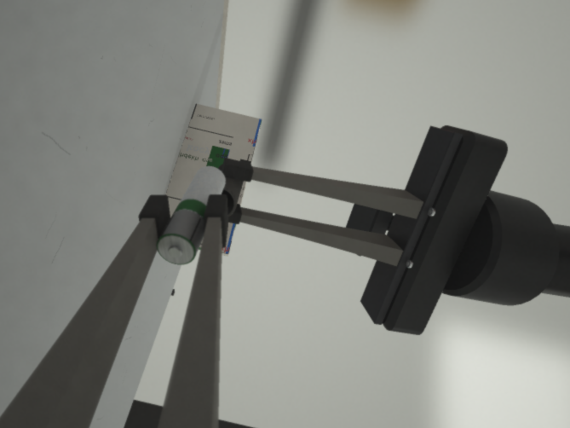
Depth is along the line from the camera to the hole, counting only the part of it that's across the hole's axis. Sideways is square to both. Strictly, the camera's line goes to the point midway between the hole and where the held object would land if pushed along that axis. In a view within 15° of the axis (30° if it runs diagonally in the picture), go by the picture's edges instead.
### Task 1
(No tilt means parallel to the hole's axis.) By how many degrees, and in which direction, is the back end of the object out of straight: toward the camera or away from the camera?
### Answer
14°, away from the camera

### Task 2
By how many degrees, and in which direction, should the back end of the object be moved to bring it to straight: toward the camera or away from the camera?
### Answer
14°, toward the camera

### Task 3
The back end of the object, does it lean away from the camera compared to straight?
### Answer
Yes

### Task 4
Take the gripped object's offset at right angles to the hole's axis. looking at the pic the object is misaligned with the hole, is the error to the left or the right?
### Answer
to the left

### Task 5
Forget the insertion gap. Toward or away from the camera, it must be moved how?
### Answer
Away from the camera

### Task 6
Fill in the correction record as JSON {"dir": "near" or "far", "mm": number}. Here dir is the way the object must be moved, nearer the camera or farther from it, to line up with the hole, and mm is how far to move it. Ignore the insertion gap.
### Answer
{"dir": "far", "mm": 12}

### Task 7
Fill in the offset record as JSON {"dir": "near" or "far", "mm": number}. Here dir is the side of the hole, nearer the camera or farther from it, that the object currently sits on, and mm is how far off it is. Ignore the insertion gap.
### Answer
{"dir": "near", "mm": 12}
